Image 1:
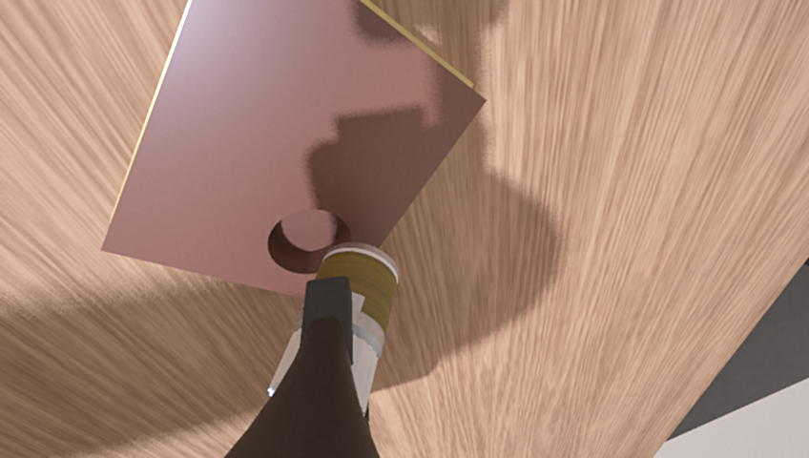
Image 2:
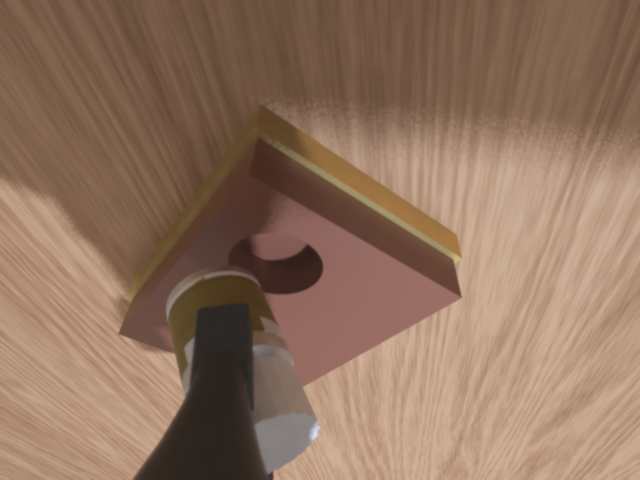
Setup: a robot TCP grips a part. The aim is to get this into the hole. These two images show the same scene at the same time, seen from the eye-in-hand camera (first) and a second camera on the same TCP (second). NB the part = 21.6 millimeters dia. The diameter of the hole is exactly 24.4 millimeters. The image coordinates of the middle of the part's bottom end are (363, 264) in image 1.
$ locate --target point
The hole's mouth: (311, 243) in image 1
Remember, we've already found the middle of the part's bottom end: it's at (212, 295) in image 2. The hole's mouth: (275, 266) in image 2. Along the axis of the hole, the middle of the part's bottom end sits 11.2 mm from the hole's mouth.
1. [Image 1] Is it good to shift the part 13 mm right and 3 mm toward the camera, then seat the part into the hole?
Not yet. That move goes the wrong way. Swing the part's rear end 26° right and 5° toward the camera, pivoting on its leading end. Move the part 13 mm left and 3 mm toward the camera. Then guide it straight in.
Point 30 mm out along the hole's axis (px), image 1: (321, 322)
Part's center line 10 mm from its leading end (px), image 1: (353, 292)
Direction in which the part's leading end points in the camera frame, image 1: [0.16, -0.67, 0.73]
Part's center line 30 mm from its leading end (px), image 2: (250, 405)
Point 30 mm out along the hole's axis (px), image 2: (260, 377)
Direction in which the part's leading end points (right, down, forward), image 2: [-0.40, -0.60, 0.69]
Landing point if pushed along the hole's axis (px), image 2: (222, 258)
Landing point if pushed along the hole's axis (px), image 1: (356, 240)
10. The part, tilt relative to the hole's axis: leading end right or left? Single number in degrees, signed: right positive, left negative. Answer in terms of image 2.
-24
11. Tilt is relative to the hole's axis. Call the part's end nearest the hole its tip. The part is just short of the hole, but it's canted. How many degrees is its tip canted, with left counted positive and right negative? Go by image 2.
+24°
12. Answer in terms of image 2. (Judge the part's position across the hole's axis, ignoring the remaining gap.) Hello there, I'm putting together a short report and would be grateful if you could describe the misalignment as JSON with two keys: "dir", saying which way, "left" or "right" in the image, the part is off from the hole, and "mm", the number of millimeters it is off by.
{"dir": "left", "mm": 14}
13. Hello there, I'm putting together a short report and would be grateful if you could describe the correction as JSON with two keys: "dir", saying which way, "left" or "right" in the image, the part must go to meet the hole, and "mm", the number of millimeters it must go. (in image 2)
{"dir": "right", "mm": 14}
